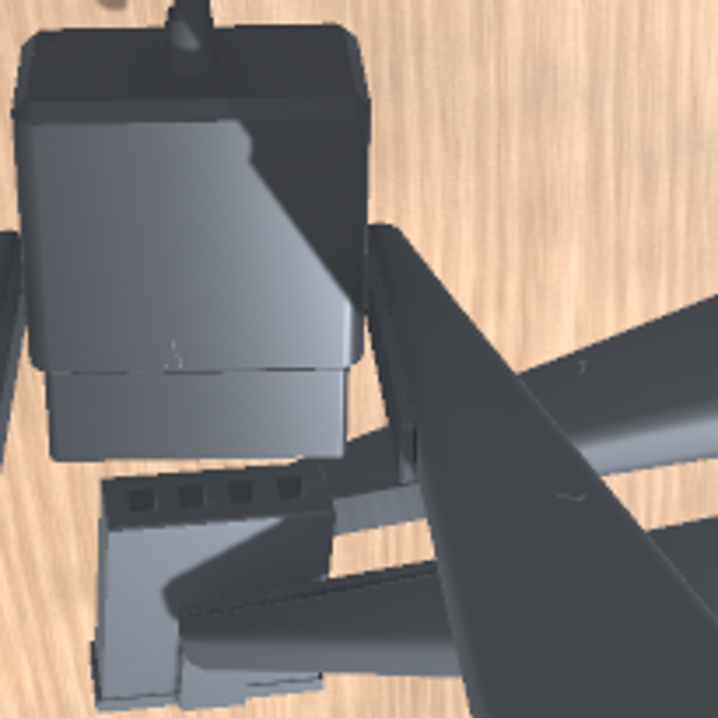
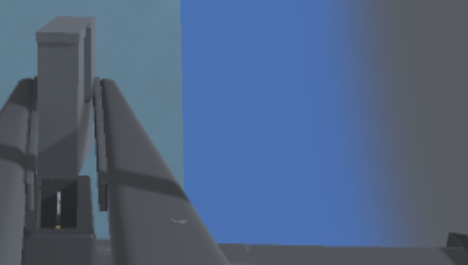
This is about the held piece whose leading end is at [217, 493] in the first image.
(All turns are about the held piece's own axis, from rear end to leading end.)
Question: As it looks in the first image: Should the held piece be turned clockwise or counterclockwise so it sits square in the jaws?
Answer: clockwise

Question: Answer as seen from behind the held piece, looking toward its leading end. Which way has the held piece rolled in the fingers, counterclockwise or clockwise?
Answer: clockwise

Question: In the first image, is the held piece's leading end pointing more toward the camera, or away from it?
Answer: toward

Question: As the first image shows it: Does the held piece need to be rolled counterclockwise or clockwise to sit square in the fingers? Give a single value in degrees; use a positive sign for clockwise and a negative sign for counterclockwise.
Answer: +8

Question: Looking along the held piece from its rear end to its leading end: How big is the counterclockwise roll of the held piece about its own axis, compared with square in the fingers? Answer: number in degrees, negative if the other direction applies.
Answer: -8
